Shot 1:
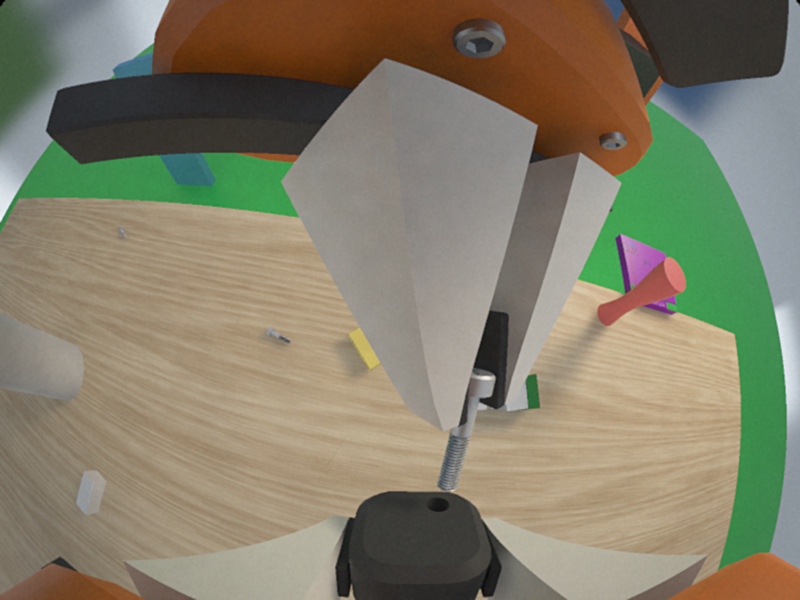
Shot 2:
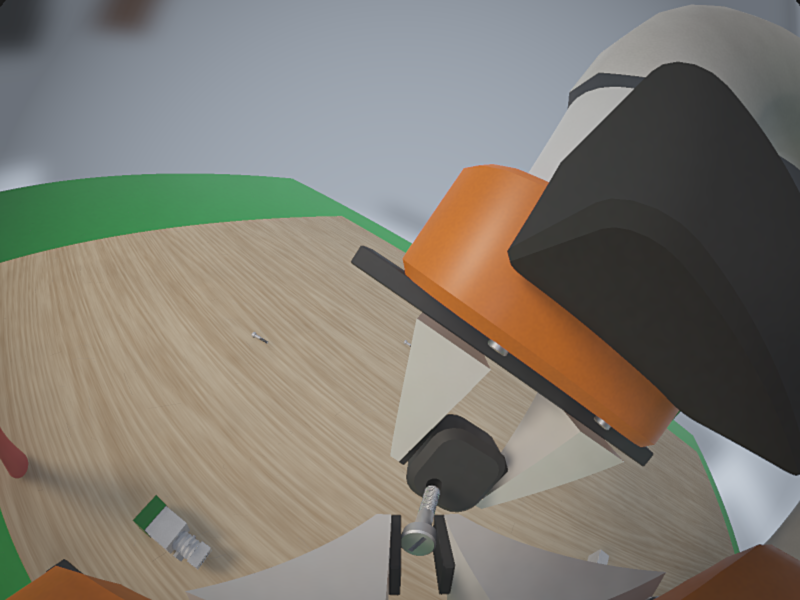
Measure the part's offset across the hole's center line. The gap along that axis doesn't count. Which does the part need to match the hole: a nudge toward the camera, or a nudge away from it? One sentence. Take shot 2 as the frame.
It needs a nudge away from the camera.
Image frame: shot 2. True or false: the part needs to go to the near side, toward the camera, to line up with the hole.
False
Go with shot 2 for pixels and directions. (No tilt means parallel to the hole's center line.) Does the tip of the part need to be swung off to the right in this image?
No.
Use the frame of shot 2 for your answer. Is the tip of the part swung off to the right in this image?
Yes.
